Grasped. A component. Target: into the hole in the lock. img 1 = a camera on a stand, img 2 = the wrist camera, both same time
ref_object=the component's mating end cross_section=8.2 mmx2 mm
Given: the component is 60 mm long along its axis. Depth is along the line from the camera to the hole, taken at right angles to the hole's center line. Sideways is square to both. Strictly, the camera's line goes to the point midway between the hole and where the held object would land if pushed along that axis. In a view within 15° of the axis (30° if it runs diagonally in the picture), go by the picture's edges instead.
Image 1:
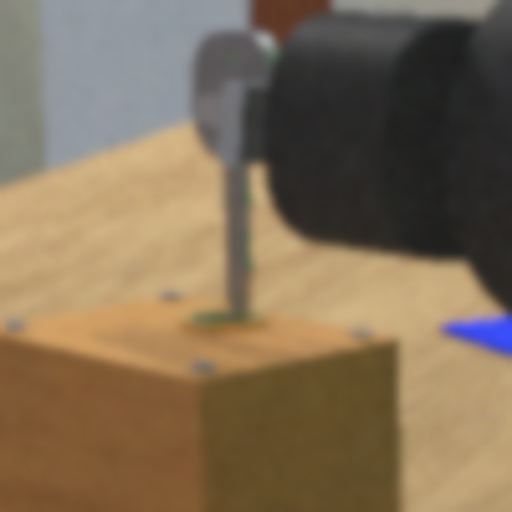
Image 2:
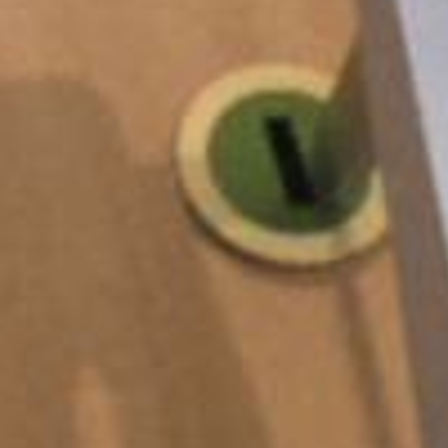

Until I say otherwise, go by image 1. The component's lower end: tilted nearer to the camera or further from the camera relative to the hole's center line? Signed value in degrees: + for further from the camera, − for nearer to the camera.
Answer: -6

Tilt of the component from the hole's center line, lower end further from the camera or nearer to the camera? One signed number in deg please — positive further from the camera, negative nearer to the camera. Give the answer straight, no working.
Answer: -6

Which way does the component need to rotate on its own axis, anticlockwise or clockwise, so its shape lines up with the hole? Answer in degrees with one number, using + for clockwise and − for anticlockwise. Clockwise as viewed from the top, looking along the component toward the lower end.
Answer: -3

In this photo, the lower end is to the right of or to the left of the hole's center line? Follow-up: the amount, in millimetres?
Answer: 4 mm right

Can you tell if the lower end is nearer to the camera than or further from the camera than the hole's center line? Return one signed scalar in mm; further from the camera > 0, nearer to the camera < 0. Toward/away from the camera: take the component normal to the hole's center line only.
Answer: -1
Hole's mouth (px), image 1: (223, 317)
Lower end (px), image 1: (242, 316)
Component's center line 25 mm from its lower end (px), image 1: (239, 198)
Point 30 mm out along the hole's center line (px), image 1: (219, 177)
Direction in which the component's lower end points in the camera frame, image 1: [0.03, 1.00, 0.03]
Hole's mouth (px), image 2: (289, 160)
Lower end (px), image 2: (329, 187)
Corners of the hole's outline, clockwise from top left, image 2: (260, 118), (289, 114), (318, 204), (288, 208)
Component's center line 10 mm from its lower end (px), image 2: (357, 128)
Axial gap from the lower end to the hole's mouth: 0 mm
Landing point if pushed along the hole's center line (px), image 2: (329, 189)
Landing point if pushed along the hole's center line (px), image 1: (242, 317)
